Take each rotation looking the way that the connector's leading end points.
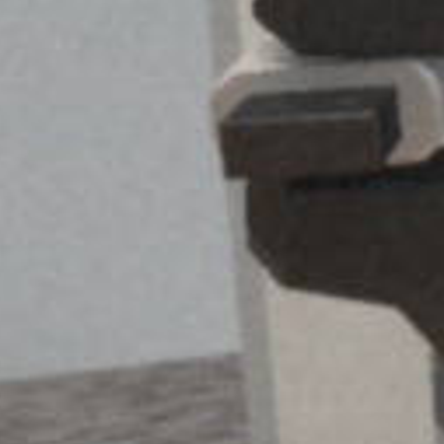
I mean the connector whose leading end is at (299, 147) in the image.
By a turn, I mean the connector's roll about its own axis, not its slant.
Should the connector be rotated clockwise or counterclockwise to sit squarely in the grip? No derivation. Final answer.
Counterclockwise
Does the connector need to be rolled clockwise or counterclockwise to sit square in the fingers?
Counterclockwise
